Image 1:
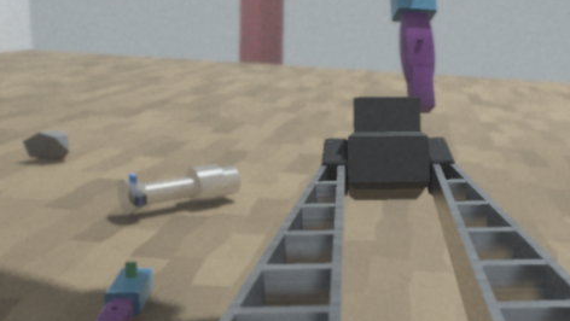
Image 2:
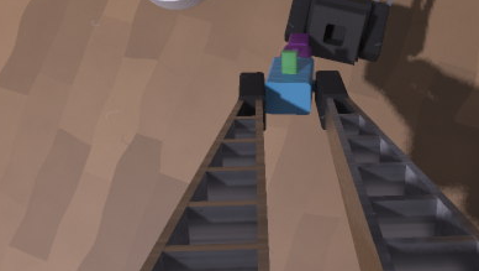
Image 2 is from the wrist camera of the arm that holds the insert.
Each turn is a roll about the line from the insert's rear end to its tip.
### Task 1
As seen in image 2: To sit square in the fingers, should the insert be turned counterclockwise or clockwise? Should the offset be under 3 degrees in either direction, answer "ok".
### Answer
ok
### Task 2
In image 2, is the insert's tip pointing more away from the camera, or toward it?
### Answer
Away
